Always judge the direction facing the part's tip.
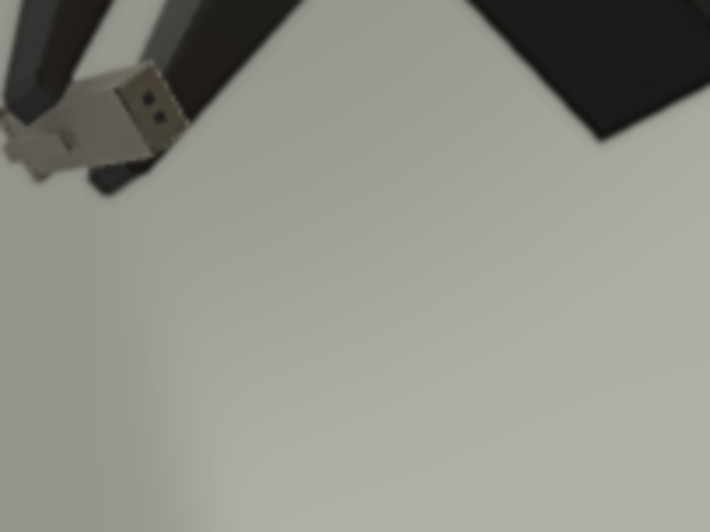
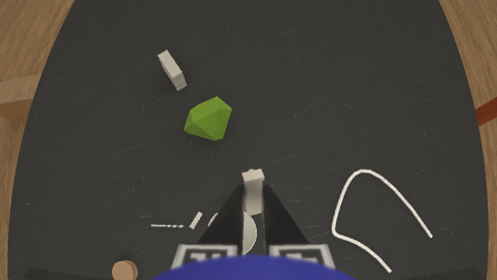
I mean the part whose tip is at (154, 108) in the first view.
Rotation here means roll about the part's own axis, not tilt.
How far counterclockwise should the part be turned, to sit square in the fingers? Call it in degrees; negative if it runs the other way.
16
